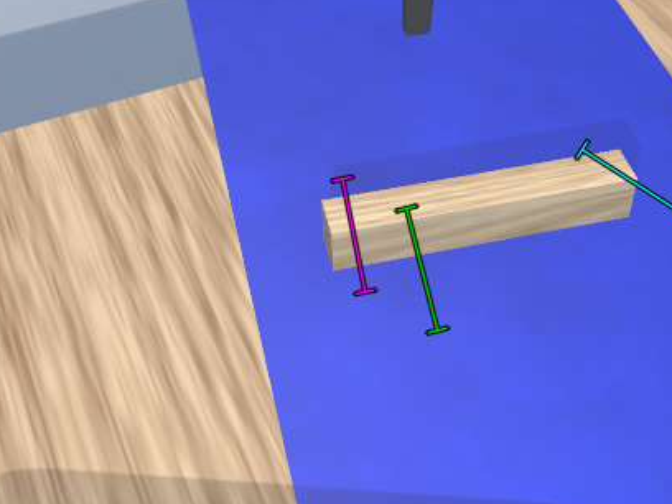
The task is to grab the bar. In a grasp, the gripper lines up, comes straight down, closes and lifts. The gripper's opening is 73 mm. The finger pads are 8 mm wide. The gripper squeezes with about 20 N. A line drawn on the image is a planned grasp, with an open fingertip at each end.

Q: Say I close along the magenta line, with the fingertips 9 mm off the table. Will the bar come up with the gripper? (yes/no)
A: yes
